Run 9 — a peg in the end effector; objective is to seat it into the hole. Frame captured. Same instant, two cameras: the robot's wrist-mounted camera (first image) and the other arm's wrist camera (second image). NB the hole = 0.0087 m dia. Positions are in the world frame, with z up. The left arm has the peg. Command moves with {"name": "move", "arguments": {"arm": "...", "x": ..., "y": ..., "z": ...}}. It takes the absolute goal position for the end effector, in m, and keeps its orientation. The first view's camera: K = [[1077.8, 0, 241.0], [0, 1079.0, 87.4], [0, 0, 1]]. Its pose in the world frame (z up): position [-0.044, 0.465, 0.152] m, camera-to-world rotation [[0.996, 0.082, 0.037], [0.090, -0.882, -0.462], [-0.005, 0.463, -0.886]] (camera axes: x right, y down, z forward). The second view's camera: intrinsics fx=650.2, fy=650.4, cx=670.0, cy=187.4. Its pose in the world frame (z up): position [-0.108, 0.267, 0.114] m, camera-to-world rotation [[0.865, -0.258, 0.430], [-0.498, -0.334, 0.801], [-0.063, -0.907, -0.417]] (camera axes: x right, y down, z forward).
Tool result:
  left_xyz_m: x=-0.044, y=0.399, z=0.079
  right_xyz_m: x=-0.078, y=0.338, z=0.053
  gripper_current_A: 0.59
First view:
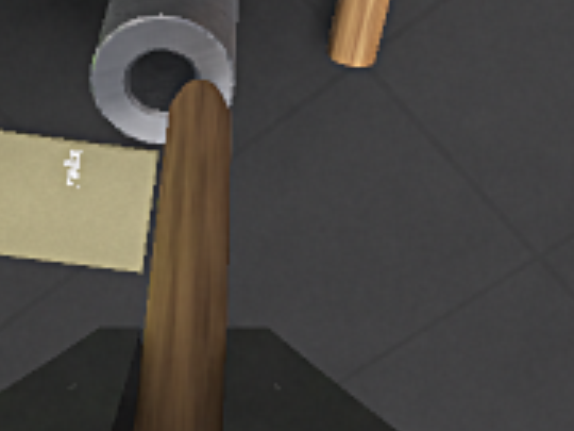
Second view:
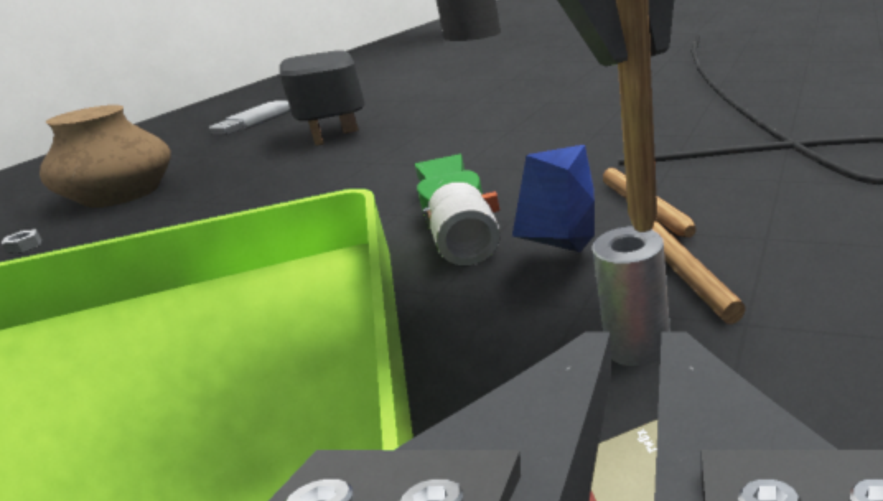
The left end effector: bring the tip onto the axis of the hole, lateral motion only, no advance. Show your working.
Now at x=-0.044, y=0.399, z=0.079
Move by x=-0.005, y=0.000, z=0.000
x: -0.044 - 0.005 = -0.049
y: 0.399 + 0.000 = 0.399
z: 0.079 + 0.000 = 0.079
=> {"name": "move", "arguments": {"arm": "left", "x": -0.049, "y": 0.399, "z": 0.079}}
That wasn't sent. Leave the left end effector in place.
{"name": "move", "arguments": {"arm": "left", "x": -0.044, "y": 0.399, "z": 0.079}}
